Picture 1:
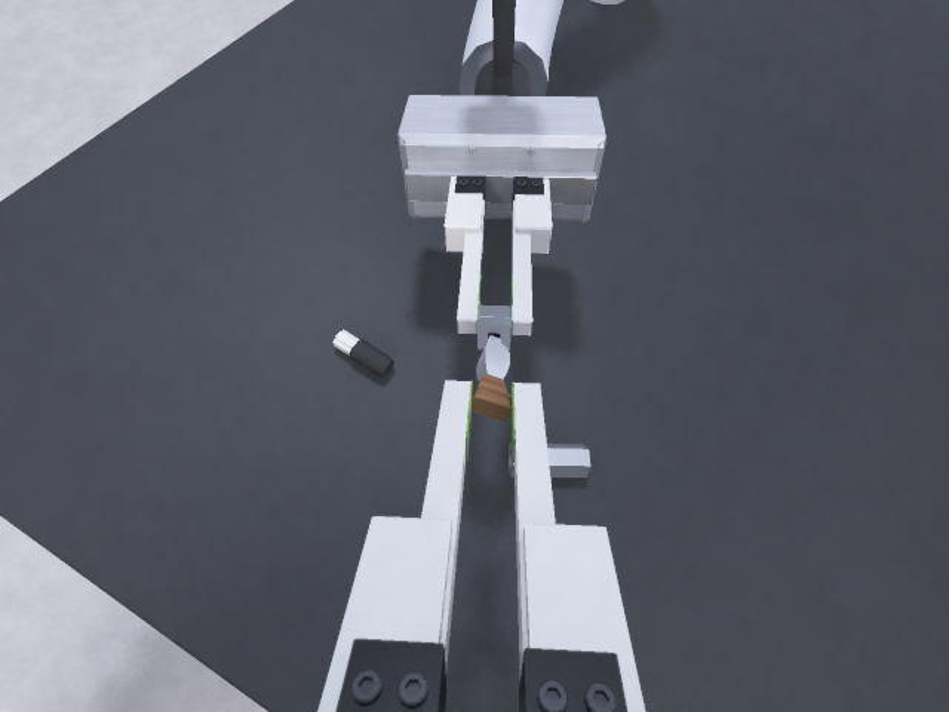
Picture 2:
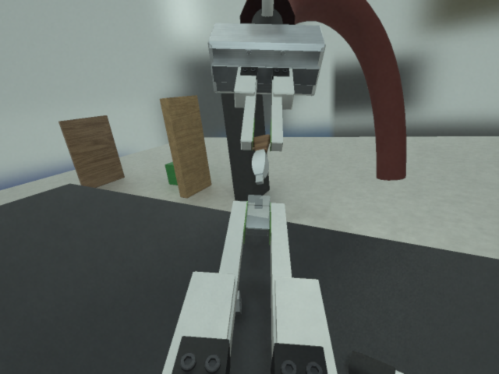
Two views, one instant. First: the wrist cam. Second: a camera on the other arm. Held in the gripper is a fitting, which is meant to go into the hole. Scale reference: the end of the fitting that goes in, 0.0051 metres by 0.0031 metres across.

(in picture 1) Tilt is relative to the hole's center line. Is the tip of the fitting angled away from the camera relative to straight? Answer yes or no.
no

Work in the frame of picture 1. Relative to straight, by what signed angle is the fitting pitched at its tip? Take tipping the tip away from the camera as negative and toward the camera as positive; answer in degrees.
+7°

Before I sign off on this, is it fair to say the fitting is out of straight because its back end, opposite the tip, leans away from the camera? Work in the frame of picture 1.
Yes

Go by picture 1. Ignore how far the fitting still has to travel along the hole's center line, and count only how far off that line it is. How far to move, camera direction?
3.4 mm away from the camera.
